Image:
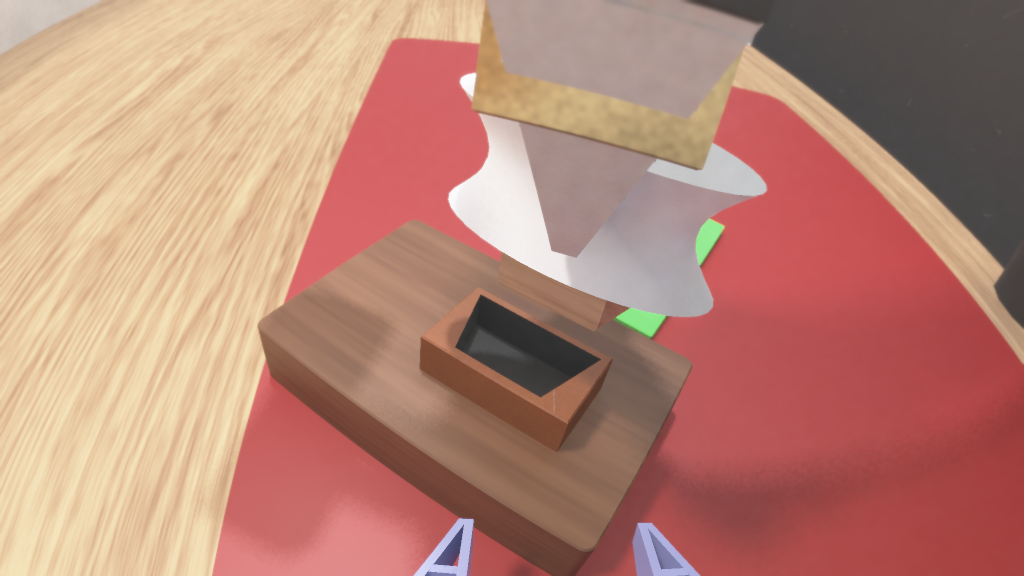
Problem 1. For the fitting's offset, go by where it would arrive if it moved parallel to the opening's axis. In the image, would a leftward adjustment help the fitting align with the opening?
Yes
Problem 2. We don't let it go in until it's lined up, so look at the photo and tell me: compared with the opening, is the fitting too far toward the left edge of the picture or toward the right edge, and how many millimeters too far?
Toward the right edge, 6 mm
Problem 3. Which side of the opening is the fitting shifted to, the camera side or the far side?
The camera side, 2 mm.
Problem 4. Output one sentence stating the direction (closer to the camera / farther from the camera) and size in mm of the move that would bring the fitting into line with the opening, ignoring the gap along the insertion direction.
Move it 2 mm farther from the camera.
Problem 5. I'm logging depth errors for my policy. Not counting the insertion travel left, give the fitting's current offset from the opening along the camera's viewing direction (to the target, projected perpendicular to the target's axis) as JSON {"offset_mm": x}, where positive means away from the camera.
{"offset_mm": -2}
